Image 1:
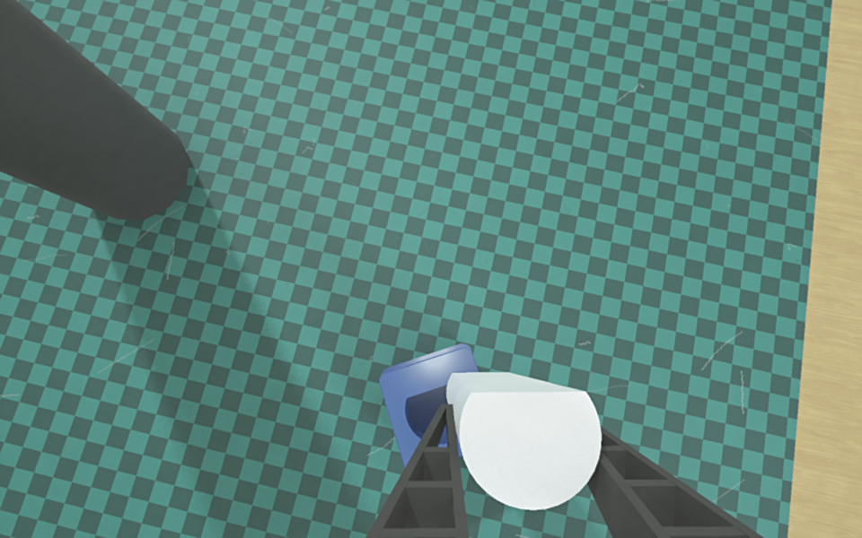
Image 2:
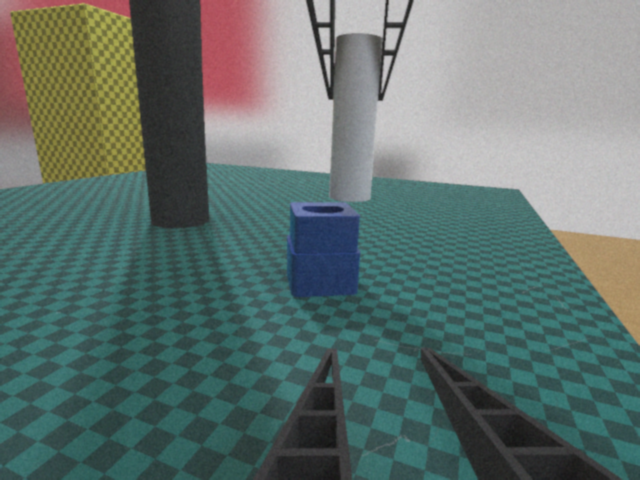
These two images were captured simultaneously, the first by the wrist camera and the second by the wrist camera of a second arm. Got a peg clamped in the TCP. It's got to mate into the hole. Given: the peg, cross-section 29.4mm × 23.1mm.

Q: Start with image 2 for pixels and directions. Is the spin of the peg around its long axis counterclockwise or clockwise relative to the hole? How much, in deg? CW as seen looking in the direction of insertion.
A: clockwise, 18 degrees
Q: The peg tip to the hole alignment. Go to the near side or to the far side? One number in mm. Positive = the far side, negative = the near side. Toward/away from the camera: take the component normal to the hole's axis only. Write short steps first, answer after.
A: Leading end at [349, 197], hole at [323, 208]
Gap along the axis ≈ 7.8 mm
Pushed straight in, it lands at [348, 208]
Its miss has a component of 1.7 px to the far side
Scale that way ≈ 0.3 px/mm
Offset = 1.7 / 0.3 = 5.7 mm
So: -5.7
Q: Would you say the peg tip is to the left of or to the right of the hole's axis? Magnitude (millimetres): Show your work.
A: Leading end at [349, 197], hole at [323, 208]
Gap along the axis ≈ 7.8 mm
Pushed straight in, it lands at [348, 208]
Its miss has a component of 25.8 px right
Scale that way ≈ 1.4 px/mm
Offset = 25.8 / 1.4 = 18.4 mm
So: right, 18.4 mm
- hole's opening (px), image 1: [439, 408]
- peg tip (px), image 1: [481, 392]
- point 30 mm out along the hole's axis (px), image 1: [439, 418]
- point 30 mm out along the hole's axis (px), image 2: [324, 165]
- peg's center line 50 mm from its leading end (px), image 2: [353, 124]
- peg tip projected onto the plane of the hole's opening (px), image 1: [479, 391]
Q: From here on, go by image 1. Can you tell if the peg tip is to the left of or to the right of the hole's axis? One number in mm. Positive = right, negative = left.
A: 17.8
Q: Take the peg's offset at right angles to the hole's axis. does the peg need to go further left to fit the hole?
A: yes
